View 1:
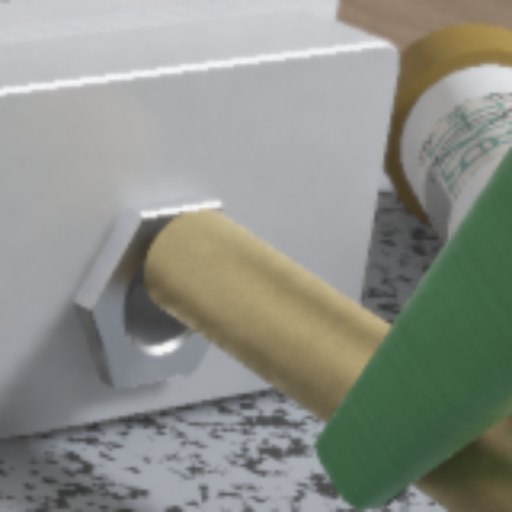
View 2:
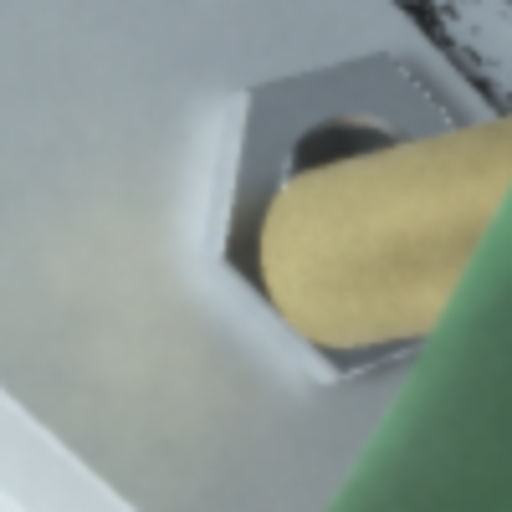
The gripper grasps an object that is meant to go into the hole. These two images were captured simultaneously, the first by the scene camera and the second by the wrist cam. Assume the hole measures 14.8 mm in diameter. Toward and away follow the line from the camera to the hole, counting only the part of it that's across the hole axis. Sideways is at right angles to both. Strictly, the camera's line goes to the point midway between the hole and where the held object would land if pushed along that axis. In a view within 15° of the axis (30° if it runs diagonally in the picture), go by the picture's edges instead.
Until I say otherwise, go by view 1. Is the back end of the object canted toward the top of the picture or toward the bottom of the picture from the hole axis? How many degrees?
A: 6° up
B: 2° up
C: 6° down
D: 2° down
C
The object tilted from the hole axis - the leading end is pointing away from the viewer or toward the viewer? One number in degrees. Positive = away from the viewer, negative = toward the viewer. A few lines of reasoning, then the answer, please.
If it were straight, the object would be seen about 49° from end-on
It's seen about 46° from end-on
Its back end leans 49 - 46 = 3° toward the viewer, so its leading end points away from the viewer
Answer: 3
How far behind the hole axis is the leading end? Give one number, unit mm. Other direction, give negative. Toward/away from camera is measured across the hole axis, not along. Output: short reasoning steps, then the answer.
View 1: leading end at (189, 259), hole at (169, 296)
View 2: leading end at (337, 256), hole at (365, 210)
Let g be the gap along the axis, d the offset away from view 1's camera, and s the offset downward in view 1
s ≈ -5.5 mm
In view 1 it looks 0.1 mm out along the axis: 0.76 g + 0.65 d = 0.1
In view 2 it looks 2.8 mm across the axis (down is positive): -1.0 d - 0.07 s = 2.8
Solving: g = 2.2 mm, d = -2.4 mm
Answer: -2.4
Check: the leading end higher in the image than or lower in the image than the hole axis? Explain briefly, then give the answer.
Leading end at (189, 259), hole at (169, 296)
Gap along the axis ≈ 2.3 mm
Pushed straight in, it lands at (177, 253)
Its miss has a component of 41.8 px toward the top of the picture
Scale that way ≈ 7.62 px/mm
Offset = 41.8 / 7.62 = 5.5 mm
Answer: Higher
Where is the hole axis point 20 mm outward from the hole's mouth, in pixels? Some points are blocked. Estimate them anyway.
(277, 352)
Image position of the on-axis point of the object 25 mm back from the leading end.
(311, 342)
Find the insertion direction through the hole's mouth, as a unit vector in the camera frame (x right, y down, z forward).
[-0.54, -0.27, 0.80]
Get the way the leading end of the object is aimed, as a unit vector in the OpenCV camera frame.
[-0.46, -0.34, 0.82]
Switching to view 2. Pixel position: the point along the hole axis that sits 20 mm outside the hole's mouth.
(504, 166)
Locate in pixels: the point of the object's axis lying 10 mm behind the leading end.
(416, 239)
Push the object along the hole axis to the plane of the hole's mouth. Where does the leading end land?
(322, 261)
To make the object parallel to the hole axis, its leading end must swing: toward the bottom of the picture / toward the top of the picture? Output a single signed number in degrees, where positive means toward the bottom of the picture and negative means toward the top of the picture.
3
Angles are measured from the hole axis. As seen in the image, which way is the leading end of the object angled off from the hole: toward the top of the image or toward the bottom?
top
